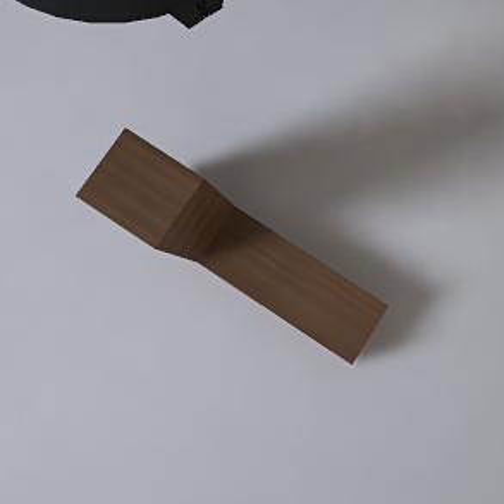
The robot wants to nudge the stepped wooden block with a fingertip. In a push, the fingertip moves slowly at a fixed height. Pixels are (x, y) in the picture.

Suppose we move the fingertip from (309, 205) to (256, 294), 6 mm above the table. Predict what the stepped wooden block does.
It slides, and turns clockwise by about 40° (seen from above).
